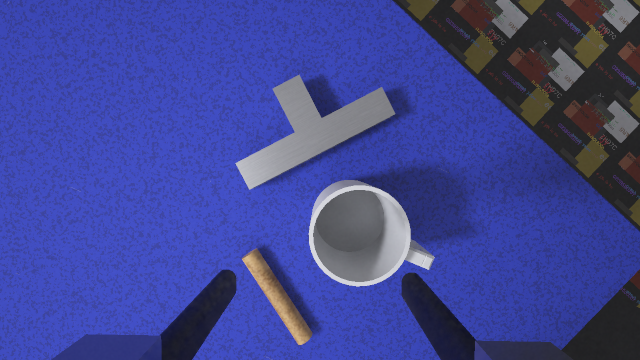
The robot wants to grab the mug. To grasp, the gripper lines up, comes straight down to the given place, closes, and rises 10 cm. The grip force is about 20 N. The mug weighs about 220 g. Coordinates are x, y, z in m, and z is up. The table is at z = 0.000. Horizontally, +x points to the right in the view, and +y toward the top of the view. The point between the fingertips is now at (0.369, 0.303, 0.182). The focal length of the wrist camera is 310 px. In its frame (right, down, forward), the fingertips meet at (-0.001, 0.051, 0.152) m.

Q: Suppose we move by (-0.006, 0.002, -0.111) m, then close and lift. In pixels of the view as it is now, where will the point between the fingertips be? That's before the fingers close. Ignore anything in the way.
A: (312, 231)

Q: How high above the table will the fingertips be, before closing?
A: 0.071 m

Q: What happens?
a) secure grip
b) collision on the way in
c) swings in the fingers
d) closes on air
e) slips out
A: a

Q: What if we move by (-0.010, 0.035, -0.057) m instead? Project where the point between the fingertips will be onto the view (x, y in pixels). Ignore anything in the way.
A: (303, 199)

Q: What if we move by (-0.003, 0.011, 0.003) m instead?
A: (313, 264)
